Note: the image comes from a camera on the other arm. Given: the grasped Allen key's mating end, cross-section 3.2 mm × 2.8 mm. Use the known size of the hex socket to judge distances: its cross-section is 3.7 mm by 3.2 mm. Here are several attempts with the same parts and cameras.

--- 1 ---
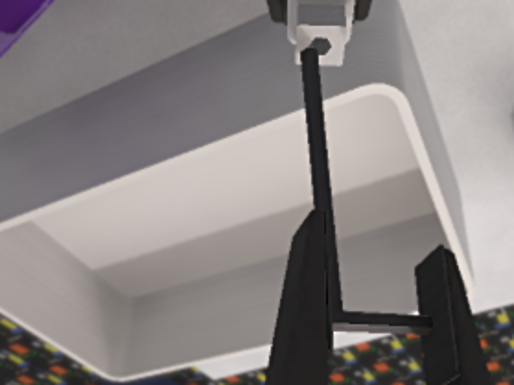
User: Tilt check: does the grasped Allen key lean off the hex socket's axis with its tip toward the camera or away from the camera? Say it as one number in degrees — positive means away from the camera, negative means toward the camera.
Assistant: -11
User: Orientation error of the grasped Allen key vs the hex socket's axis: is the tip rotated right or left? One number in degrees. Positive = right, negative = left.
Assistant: -4
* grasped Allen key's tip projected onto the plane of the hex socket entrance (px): (309, 51)

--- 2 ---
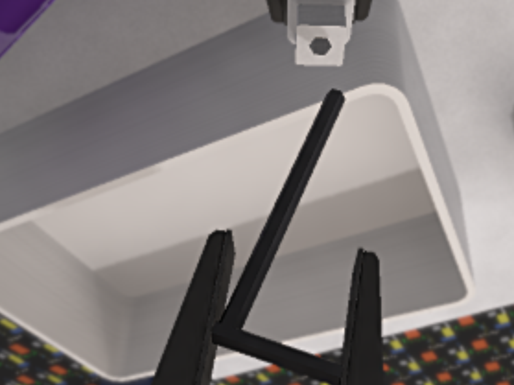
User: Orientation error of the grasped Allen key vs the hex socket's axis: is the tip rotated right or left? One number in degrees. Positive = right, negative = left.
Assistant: 20
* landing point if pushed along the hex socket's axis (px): (335, 59)

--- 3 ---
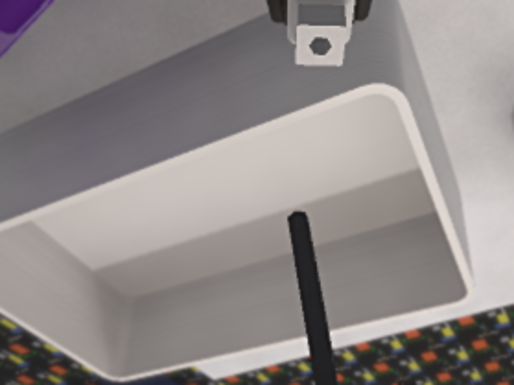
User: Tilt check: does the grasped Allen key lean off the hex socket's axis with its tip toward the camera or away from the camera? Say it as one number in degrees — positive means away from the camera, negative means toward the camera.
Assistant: 2
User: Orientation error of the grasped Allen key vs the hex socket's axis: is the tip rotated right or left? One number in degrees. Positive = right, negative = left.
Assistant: -8
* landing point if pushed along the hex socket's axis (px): (298, 71)

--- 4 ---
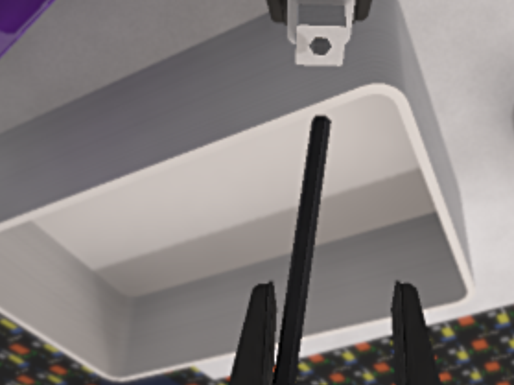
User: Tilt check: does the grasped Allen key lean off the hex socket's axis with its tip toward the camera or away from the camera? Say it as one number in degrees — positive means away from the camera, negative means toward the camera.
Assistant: -8
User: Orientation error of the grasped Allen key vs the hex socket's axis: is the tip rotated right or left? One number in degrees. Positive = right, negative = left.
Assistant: 8
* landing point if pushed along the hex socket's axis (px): (320, 72)

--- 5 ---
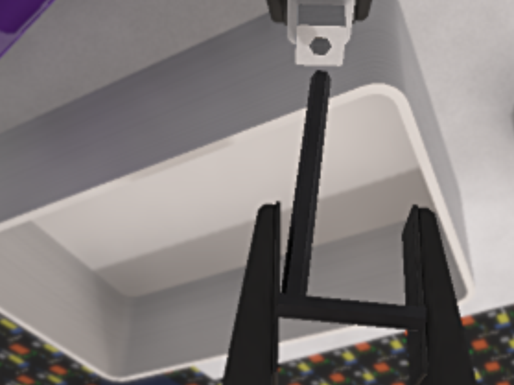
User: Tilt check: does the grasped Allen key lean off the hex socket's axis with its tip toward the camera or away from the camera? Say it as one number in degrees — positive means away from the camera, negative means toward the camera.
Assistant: 7
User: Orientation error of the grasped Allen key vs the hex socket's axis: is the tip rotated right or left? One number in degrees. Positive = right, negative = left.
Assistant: 5
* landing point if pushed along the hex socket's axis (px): (320, 53)

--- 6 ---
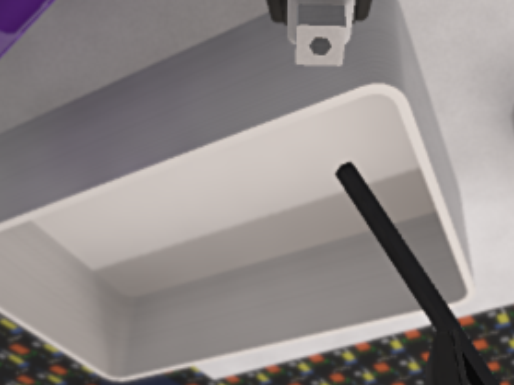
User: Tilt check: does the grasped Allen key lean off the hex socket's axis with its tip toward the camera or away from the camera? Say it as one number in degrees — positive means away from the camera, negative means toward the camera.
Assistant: -4
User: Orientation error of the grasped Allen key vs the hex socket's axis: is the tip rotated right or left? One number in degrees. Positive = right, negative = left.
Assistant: -26
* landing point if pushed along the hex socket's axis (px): (339, 41)

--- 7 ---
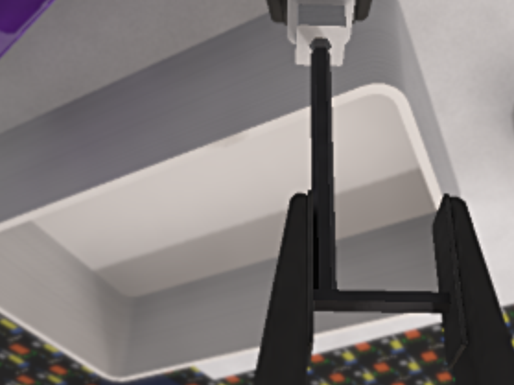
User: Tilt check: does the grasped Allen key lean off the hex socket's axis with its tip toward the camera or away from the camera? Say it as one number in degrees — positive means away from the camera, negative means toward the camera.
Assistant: 0
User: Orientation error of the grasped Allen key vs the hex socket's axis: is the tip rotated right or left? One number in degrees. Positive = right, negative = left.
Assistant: 0
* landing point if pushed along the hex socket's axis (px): (320, 46)

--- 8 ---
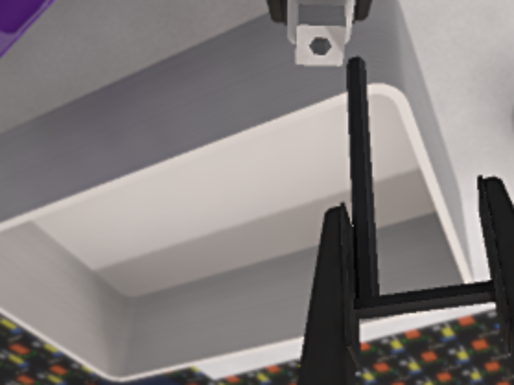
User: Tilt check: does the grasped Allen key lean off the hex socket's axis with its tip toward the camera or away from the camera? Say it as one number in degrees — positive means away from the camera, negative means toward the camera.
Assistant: 0
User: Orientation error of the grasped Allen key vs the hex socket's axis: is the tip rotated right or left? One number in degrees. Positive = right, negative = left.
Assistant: 0
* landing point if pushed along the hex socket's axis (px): (355, 55)
